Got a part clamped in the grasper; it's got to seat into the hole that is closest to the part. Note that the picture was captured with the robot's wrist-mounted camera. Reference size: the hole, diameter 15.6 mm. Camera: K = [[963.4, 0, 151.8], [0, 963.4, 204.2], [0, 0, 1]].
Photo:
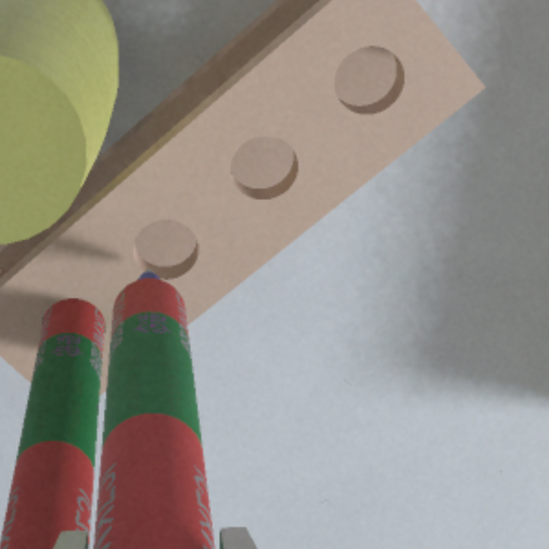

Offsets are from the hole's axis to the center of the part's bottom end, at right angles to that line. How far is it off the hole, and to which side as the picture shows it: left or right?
4 mm to the left
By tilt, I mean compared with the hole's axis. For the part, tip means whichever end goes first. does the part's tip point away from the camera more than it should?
yes
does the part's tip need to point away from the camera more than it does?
no
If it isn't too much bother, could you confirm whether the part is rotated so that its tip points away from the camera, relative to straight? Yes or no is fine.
Yes
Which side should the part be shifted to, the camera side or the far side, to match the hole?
The camera side, 3 mm.
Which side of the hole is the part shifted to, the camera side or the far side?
The far side, 3 mm.
